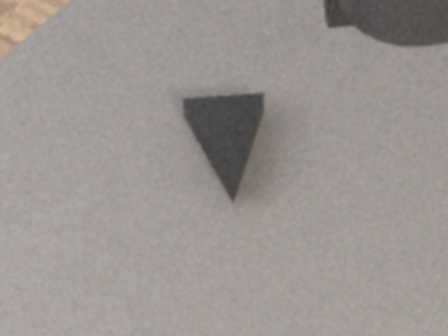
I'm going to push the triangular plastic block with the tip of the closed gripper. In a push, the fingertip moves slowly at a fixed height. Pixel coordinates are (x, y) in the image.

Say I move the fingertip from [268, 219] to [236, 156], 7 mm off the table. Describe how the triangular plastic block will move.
It slides, and turns clockwise by about 25° (seen from above).
